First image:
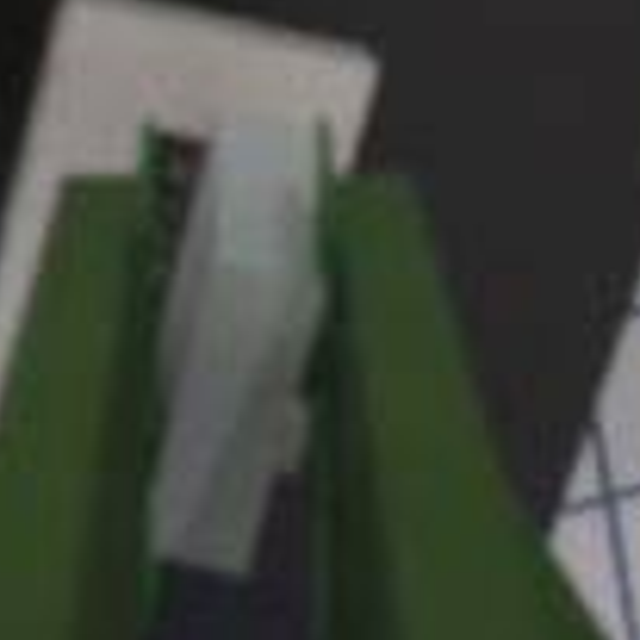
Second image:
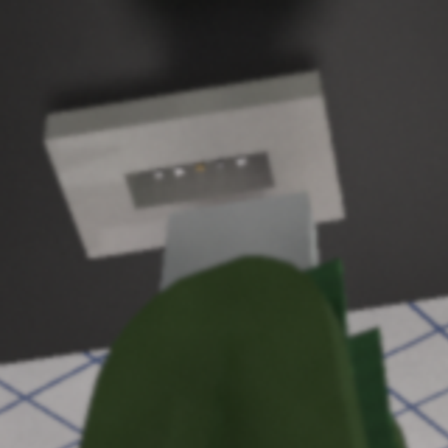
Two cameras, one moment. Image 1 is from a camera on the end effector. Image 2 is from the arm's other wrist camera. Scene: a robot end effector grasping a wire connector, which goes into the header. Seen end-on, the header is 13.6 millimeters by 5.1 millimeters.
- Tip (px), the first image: x=230, y=224
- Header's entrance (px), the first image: x=165, y=252
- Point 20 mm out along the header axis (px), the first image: x=220, y=416
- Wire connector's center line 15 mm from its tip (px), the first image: x=230, y=341
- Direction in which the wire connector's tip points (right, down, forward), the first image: [0.00, -0.33, 0.94]
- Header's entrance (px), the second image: x=200, y=180
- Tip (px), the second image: x=242, y=218
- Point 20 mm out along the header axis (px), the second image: x=205, y=382
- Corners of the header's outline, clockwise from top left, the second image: x=123, y=174, x=267, y=151, x=275, y=187, x=135, y=209
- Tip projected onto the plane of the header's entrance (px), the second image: x=240, y=190
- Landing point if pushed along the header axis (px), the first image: x=221, y=202
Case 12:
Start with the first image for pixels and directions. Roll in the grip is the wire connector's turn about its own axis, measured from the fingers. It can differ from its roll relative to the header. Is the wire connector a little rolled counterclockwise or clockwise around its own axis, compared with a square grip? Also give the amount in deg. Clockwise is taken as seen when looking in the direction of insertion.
Clockwise, 14 deg
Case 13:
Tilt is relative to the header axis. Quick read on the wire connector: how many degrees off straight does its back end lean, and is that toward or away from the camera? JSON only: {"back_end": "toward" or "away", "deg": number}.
{"back_end": "toward", "deg": 3}
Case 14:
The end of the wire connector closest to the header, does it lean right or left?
It leans right.
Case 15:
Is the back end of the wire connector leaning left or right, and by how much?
Left, 8°
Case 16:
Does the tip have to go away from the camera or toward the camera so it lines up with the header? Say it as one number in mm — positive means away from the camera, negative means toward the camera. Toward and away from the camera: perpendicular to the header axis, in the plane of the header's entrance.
1.6
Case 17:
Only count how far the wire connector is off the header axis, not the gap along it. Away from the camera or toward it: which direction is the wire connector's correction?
Away from the camera.
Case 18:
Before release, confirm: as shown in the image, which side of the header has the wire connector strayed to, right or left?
Right
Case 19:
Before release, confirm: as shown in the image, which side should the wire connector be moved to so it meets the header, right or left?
Left
